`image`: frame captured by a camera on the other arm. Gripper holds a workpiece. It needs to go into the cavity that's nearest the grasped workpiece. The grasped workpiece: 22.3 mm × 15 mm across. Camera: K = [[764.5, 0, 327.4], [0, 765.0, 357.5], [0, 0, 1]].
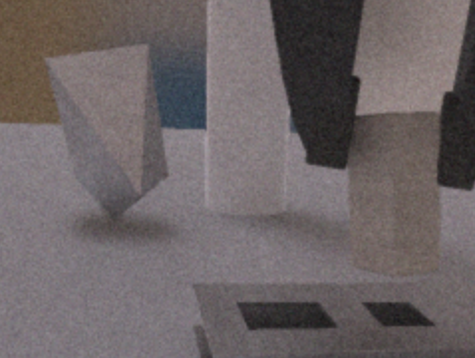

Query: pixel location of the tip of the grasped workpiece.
(394, 270)
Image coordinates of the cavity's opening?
(397, 313)
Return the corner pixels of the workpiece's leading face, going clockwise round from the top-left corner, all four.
(354, 268), (392, 263), (435, 271), (396, 277)
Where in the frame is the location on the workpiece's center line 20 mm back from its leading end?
(393, 198)
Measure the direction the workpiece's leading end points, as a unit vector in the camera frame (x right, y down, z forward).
[0.04, 0.96, 0.27]
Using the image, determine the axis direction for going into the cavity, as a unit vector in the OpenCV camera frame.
[-0.06, 0.94, 0.35]
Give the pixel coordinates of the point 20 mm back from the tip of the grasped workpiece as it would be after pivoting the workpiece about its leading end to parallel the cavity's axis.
(401, 199)
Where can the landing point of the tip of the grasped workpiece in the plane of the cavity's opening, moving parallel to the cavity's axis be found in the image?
(389, 316)
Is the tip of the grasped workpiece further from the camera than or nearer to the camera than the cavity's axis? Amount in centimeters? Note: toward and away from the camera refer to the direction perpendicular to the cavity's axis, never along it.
nearer, 0.30 cm
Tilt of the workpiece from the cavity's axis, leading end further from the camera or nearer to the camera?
nearer
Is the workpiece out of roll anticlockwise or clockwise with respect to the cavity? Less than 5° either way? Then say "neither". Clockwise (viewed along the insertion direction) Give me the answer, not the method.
anticlockwise
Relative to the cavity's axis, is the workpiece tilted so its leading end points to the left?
no
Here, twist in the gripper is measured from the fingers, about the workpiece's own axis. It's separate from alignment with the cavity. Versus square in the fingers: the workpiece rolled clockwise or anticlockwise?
anticlockwise
